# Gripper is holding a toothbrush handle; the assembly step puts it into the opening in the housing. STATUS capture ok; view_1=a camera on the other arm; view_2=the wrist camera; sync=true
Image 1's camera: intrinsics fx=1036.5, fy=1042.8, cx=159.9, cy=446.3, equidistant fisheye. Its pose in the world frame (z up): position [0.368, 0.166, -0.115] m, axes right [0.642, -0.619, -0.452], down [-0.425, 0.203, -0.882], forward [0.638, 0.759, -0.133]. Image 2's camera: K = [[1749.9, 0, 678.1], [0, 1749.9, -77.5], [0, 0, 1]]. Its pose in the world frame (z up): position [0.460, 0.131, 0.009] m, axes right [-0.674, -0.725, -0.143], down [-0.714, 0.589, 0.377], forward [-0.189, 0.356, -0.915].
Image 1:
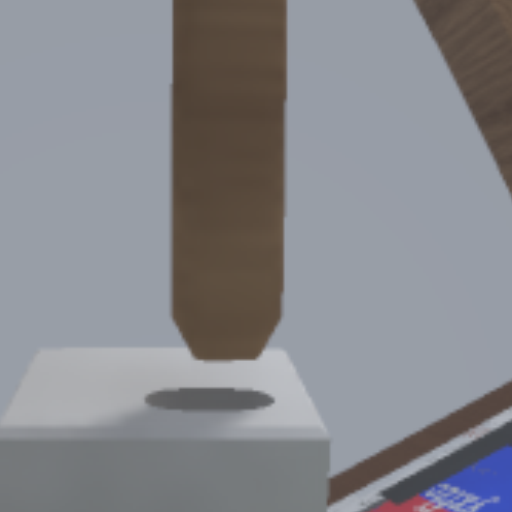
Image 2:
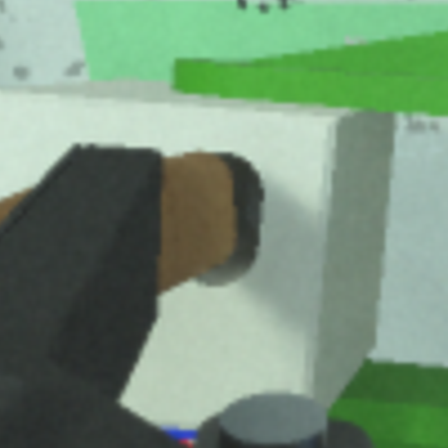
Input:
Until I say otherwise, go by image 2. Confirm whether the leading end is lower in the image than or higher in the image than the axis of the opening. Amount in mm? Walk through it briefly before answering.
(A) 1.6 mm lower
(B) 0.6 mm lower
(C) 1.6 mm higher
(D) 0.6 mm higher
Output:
Leading end at [211, 206], opening at [218, 219]
Gap along the axis ≈ 4.2 mm
Pushed straight in, it lands at [221, 202]
Its miss has a component of 16.6 px up in the image
Scale that way ≈ 10.6 px/mm
Offset = 16.6 / 10.6 = 1.6 mm
So: C
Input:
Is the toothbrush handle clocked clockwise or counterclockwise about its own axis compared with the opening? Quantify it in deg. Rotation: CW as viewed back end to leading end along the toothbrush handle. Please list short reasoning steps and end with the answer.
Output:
Across its leading end, its midline runs from [209, 172] to [214, 241]
Matched to the opening, that would run from [215, 172] to [208, 241]
So it's rolled about 10° counterclockwise
So: 10° counterclockwise
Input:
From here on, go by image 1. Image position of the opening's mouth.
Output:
[209, 399]
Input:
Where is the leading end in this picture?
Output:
[226, 357]
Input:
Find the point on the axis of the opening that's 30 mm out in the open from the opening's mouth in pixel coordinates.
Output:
[212, 85]
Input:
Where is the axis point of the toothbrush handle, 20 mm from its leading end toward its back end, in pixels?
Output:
[228, 147]
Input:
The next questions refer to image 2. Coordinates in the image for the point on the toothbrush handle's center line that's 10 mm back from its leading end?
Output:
[182, 216]
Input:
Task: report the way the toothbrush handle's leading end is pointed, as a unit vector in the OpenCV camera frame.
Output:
[-0.01, 0.07, 1.00]
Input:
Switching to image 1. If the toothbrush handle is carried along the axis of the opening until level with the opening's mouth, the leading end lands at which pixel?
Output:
[225, 399]
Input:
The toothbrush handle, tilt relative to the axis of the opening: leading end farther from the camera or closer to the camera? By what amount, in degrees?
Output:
2° closer
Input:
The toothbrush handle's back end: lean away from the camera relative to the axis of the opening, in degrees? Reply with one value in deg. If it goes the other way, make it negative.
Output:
2
